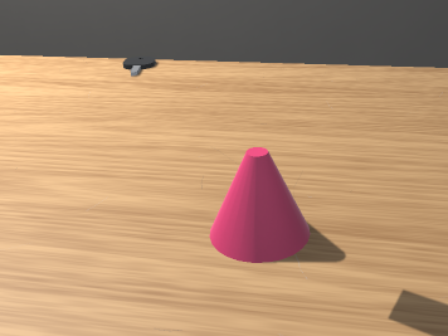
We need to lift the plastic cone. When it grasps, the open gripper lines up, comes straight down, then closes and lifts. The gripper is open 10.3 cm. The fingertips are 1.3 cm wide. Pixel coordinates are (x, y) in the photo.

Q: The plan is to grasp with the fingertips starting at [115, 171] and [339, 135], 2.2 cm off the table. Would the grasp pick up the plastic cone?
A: No.
